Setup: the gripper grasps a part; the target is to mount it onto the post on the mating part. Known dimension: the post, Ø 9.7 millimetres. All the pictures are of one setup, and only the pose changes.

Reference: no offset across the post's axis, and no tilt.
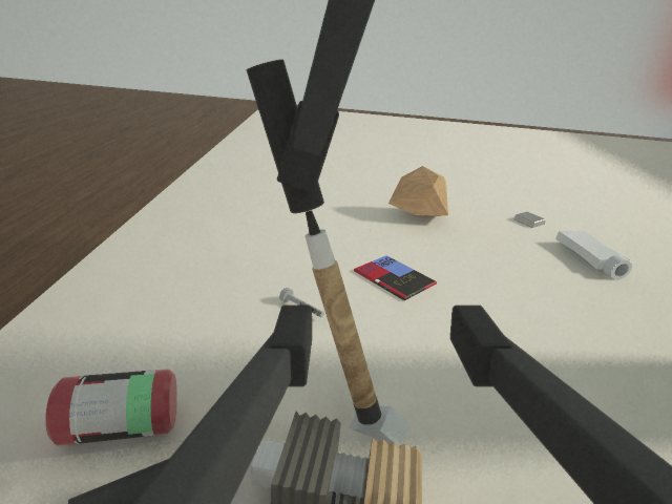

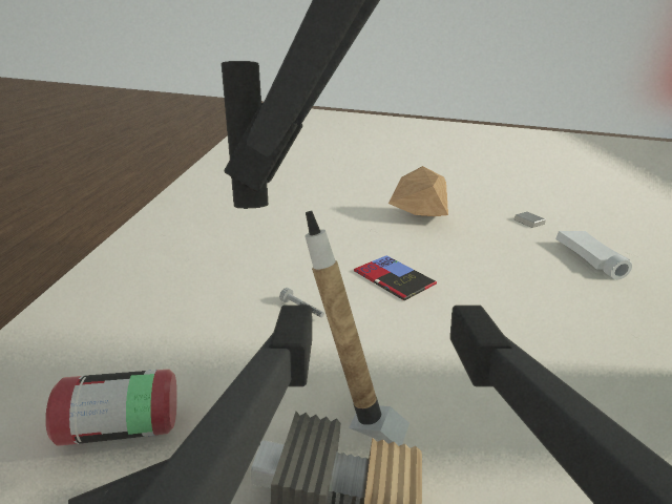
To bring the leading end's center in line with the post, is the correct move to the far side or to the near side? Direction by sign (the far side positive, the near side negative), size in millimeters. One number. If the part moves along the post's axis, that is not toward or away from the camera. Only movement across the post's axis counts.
-9.9
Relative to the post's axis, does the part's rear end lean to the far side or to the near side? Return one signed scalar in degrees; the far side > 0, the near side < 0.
1
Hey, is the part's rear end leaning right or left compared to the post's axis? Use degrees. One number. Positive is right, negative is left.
14

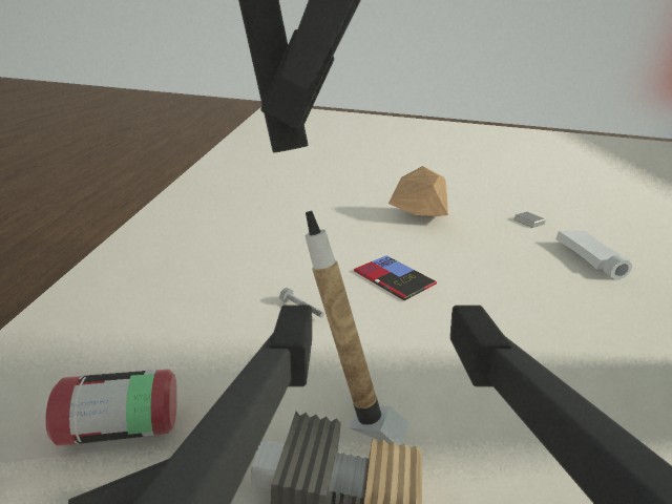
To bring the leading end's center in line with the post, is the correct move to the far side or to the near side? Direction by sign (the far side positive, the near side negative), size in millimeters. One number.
-1.6
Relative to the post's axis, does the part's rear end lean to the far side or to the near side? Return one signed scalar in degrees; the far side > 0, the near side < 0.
3
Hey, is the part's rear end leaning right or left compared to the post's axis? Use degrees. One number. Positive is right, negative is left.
5

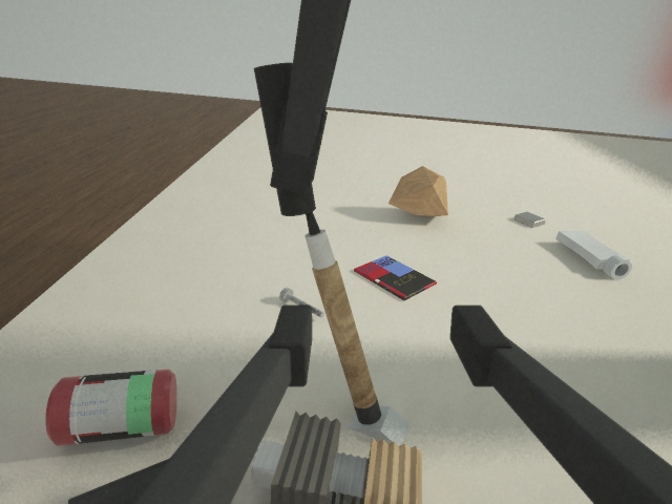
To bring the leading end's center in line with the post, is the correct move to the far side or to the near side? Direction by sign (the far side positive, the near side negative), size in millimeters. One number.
-0.6
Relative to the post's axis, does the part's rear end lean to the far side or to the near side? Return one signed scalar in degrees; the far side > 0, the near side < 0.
-1
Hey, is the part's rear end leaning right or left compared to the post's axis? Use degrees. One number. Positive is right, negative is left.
7

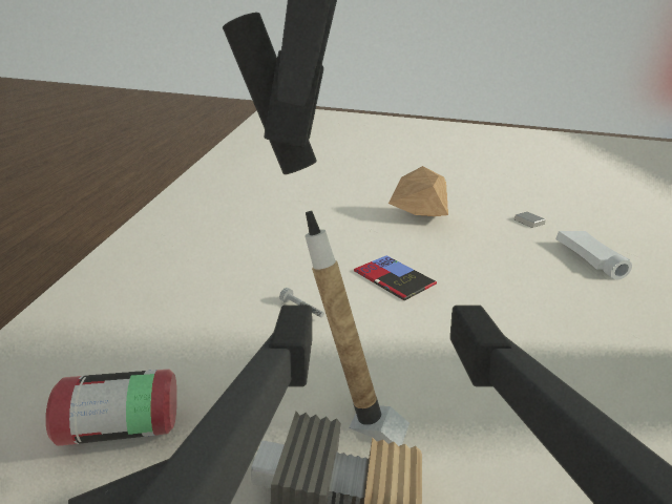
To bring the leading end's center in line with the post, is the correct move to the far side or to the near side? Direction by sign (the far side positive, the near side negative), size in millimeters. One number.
0.7
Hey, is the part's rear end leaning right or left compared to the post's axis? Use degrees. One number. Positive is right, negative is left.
-6

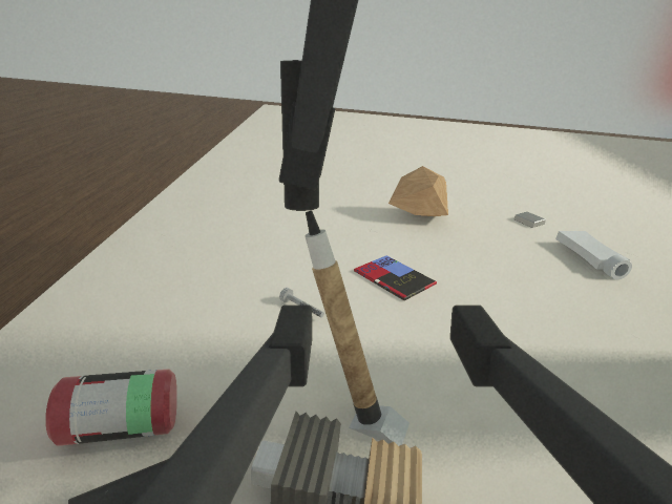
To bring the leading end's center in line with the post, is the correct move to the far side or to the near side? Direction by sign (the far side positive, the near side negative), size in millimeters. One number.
-3.4
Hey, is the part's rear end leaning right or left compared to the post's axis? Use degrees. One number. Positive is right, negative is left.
15

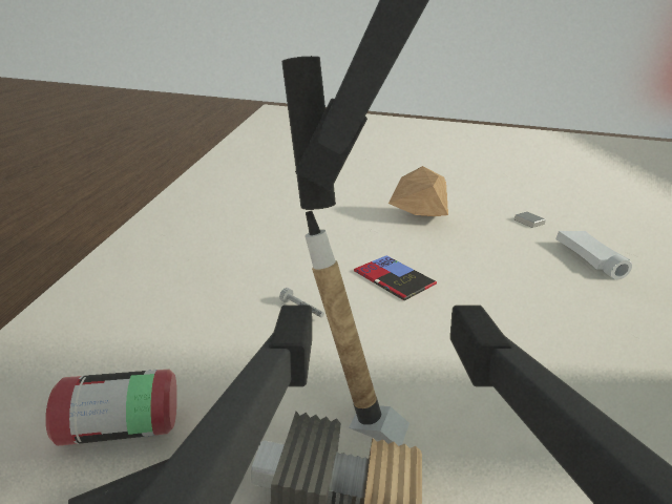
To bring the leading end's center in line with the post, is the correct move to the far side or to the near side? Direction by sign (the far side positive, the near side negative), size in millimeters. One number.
0.6
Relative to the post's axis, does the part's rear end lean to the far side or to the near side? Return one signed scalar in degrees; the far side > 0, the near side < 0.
2
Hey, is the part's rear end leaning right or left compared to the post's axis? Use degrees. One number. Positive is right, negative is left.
9

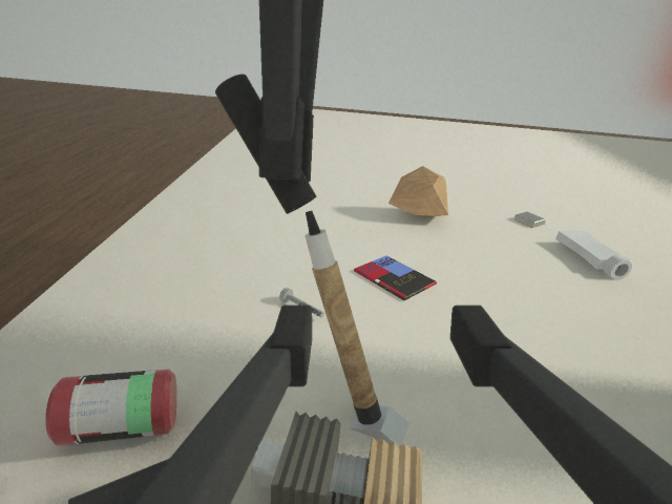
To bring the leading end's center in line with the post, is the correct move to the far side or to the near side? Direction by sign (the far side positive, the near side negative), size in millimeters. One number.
-1.0
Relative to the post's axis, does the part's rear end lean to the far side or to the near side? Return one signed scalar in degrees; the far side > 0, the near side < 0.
15
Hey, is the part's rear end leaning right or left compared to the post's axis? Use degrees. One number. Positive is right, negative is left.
-14
